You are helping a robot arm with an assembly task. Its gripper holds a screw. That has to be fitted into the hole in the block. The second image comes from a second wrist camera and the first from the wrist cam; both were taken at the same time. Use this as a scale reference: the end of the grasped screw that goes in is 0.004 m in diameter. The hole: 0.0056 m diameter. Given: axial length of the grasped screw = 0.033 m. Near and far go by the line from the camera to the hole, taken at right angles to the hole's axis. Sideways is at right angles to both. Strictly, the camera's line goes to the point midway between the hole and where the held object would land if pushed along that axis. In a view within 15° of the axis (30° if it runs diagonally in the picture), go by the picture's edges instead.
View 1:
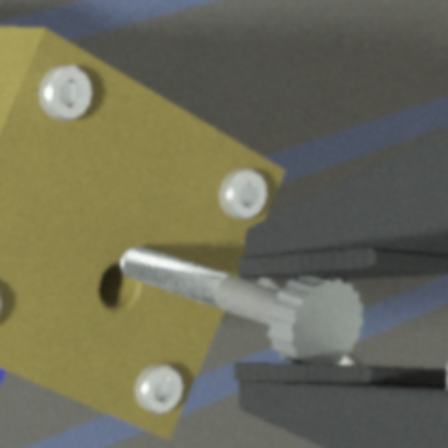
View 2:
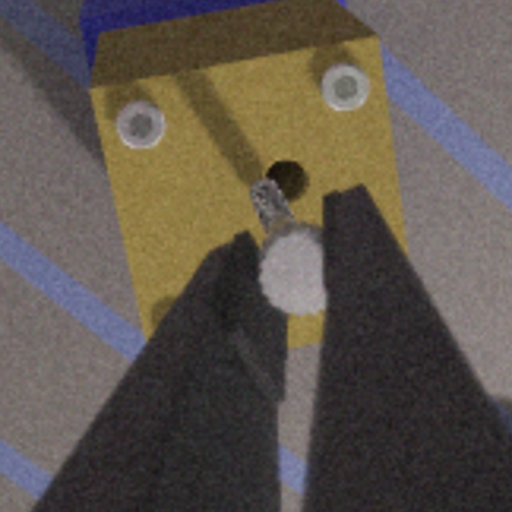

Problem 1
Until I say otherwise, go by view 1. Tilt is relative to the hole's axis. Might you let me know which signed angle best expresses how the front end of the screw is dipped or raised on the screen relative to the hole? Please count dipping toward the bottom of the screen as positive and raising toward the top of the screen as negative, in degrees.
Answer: -2°

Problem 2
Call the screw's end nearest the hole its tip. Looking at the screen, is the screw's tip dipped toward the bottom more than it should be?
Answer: No

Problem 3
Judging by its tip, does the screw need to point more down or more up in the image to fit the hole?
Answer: down

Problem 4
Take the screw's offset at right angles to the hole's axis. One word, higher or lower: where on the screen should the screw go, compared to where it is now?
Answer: lower

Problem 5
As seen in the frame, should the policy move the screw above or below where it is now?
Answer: Below

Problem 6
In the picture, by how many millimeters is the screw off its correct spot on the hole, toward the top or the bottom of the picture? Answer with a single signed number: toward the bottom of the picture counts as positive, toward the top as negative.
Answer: -3.3 mm
